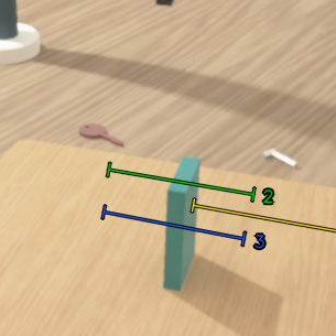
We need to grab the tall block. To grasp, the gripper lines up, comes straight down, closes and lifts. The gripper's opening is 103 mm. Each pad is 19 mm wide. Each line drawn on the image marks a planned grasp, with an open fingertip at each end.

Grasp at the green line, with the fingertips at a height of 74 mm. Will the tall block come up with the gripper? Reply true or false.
true
